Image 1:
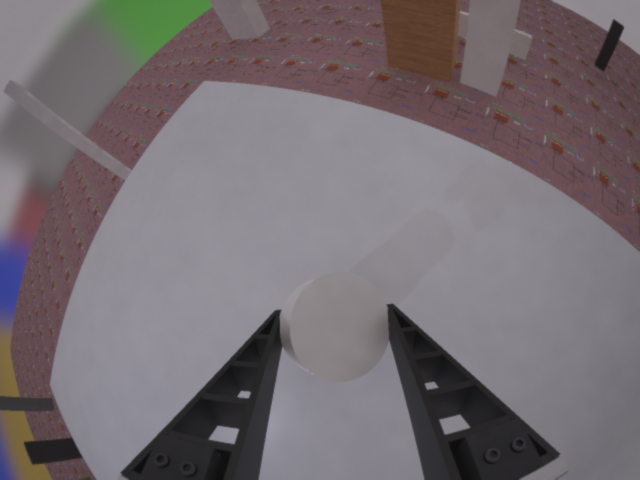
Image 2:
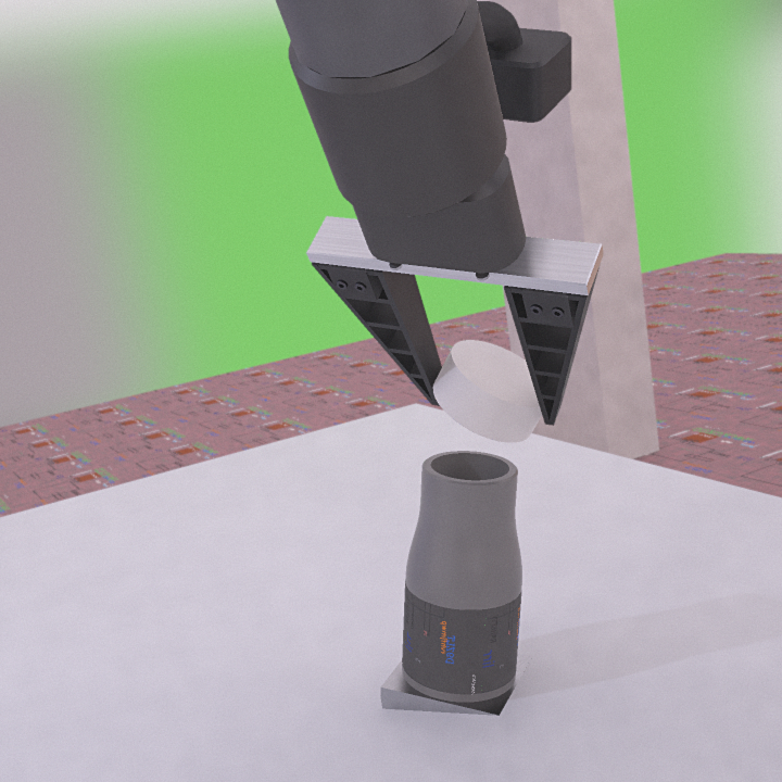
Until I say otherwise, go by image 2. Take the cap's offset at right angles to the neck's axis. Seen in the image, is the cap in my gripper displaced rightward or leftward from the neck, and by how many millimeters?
Rightward, 4.0 mm

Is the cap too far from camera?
No

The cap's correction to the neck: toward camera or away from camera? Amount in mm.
Away from camera, 2.5 mm.

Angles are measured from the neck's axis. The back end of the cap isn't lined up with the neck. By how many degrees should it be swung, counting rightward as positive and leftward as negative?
-22°

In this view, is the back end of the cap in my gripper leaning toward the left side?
No

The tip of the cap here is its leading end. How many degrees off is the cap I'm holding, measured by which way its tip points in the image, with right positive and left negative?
-22°

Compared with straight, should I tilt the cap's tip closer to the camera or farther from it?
Closer to the camera.

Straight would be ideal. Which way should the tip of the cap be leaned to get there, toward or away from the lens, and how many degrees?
Toward the lens, 12°
